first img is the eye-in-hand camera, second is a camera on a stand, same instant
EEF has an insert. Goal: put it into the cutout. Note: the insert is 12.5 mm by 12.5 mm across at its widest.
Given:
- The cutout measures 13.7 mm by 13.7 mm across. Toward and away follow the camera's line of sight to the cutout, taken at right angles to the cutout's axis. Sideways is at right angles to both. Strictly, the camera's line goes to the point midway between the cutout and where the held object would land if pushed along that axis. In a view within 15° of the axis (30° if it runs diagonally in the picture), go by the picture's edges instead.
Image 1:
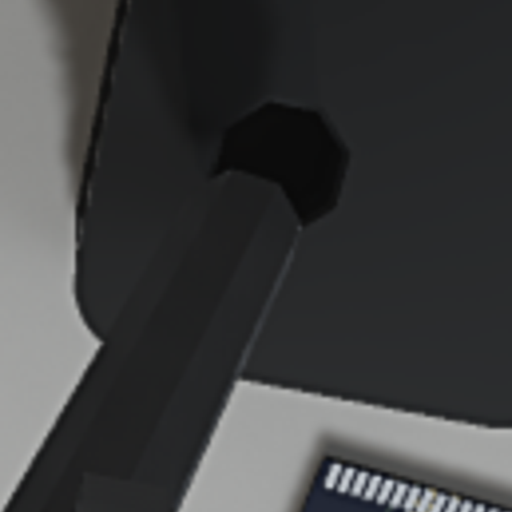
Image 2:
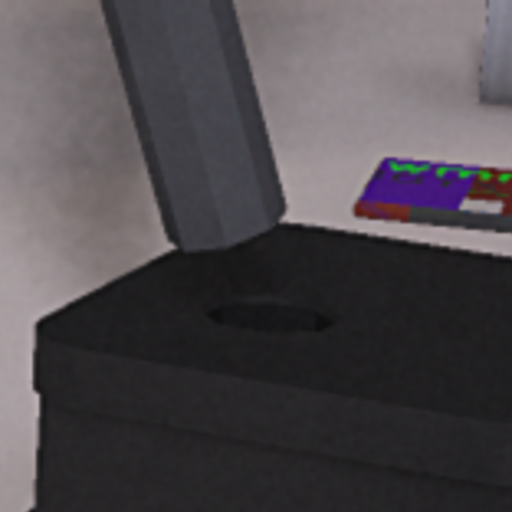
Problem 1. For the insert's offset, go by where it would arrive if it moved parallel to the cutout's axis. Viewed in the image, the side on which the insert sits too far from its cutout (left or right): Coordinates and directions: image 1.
Left

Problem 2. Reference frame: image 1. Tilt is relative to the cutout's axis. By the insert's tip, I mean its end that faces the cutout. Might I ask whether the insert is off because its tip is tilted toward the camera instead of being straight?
Yes

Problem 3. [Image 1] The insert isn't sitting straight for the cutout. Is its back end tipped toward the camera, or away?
Away

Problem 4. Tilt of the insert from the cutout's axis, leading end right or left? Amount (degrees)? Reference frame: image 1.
20° right

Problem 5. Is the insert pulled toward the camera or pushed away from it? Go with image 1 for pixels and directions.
pushed

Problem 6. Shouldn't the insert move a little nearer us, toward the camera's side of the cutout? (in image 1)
Yes

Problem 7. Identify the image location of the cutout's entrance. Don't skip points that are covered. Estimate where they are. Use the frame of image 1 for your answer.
(278, 168)

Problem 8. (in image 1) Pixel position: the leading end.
(242, 225)

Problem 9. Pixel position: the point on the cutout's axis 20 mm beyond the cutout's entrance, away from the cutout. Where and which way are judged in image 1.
(298, 219)

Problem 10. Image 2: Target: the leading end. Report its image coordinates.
(228, 229)

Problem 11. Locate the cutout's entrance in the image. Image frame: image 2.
(270, 313)

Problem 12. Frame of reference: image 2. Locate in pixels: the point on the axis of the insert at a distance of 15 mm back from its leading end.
(193, 99)

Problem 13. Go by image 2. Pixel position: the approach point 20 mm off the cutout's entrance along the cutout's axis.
(284, 131)

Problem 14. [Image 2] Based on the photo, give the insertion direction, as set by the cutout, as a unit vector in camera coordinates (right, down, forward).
[-0.05, 0.90, 0.43]

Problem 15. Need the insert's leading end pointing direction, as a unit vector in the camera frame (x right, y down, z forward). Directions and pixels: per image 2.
[0.28, 0.82, 0.49]

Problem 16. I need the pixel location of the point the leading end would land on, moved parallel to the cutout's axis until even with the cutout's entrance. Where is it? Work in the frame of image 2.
(222, 316)

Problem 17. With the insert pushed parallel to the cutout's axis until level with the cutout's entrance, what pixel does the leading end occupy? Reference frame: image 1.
(235, 200)

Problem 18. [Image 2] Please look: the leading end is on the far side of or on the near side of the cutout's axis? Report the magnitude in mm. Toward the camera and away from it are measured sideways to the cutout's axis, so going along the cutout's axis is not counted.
3 mm to the near side

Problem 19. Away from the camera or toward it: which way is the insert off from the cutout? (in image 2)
toward
